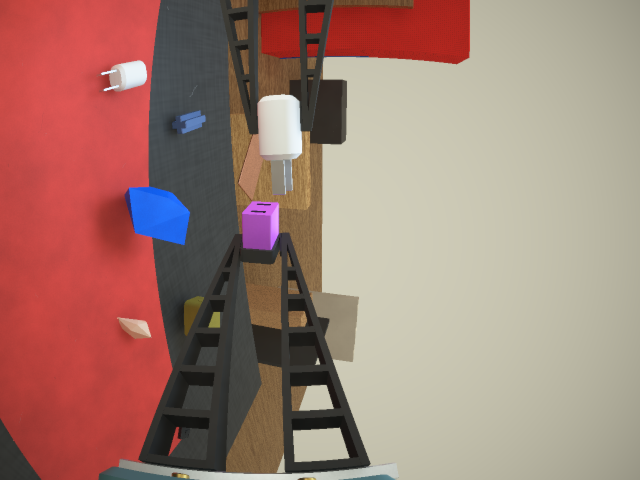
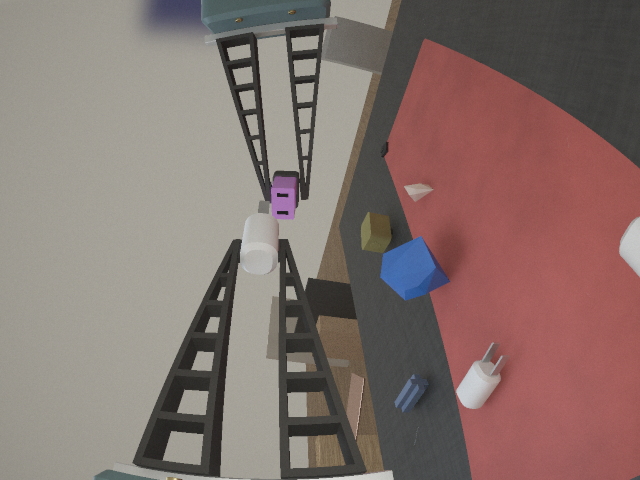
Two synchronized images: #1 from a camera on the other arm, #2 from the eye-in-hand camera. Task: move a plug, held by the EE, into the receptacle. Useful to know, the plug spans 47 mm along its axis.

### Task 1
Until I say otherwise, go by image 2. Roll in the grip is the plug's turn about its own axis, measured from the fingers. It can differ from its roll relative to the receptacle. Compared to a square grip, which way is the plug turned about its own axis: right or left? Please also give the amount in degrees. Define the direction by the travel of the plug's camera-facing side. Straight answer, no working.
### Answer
7 degrees right
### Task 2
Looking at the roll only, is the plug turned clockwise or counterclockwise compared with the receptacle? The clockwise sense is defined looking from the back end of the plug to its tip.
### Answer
clockwise
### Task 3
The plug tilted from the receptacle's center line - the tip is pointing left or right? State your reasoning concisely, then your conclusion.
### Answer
Tip at (263, 210)
30 mm back along its center line: (260, 241)
If it were straight, that would be at (255, 237)
The difference has a component of 5.9 px right
At about 1.84 px/mm, that's 5.9 / 1.84 = 3.2 mm
Its back end leans asin(3.2 / 30) = 6° that way, so its tip points left
Answer: left
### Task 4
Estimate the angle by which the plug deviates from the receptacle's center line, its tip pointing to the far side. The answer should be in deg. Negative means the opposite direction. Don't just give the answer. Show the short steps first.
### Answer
If it were straight, the plug would be seen about 31° from end-on
It's seen about 34° from end-on
Its back end leans 34 - 31 = 3° to the far side, so its tip points to the near side
Answer: -3
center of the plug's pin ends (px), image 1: (283, 192)
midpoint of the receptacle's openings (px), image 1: (261, 207)
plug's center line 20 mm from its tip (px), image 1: (281, 152)
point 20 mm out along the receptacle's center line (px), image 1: (261, 168)
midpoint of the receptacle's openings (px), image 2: (282, 204)
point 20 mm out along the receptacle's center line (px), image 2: (279, 220)
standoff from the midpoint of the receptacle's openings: 8.4 mm
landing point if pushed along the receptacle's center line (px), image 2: (265, 203)
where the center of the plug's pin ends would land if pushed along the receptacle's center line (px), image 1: (282, 209)
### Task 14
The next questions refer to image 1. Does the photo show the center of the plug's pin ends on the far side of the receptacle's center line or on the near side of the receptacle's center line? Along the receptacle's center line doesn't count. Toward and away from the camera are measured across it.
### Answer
near side
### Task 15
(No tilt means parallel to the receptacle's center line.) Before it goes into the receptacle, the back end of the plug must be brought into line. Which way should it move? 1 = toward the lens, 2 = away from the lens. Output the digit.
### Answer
1
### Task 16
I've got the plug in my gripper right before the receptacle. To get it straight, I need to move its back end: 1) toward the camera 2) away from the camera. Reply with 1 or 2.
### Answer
1
